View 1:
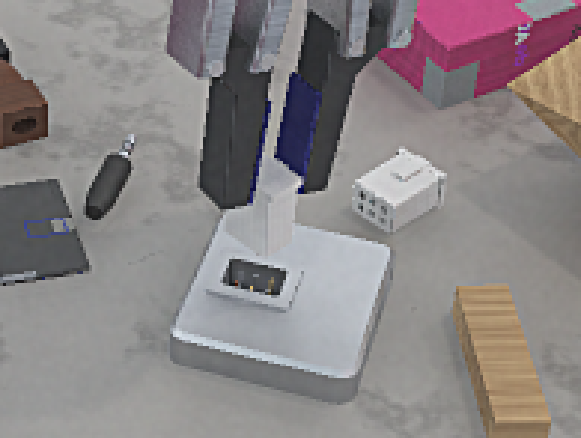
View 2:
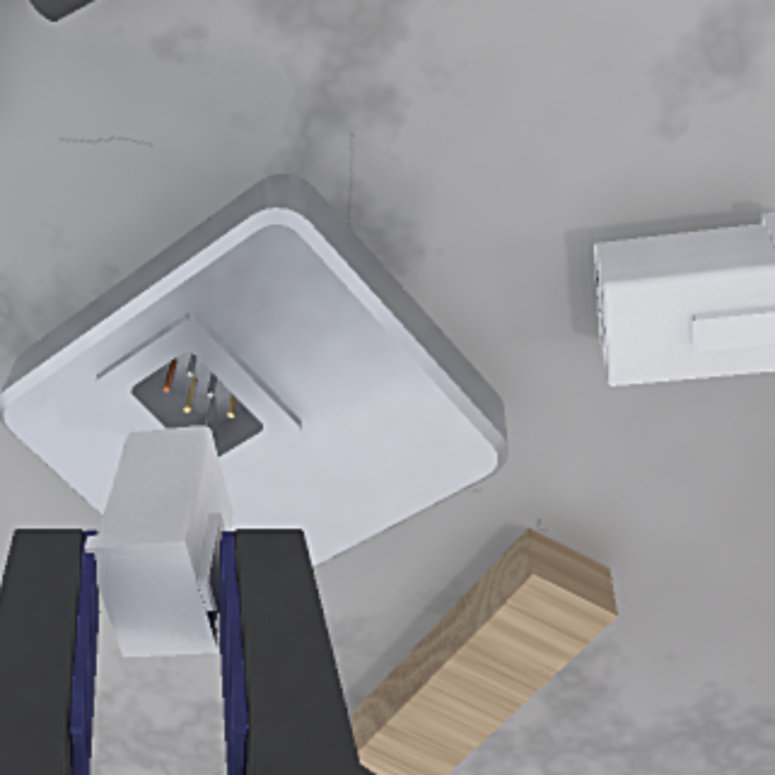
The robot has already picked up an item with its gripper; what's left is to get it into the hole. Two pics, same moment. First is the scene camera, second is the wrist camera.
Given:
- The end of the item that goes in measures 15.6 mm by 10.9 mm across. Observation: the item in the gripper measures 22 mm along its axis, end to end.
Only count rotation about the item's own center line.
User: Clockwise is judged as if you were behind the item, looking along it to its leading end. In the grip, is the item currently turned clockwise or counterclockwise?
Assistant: counterclockwise
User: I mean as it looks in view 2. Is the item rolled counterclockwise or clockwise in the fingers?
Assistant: counterclockwise
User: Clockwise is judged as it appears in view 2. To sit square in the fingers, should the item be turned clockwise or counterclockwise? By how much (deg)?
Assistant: clockwise, 14°
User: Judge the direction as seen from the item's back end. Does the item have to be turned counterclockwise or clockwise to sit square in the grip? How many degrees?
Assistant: clockwise, 14°
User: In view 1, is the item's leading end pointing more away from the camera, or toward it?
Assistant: away
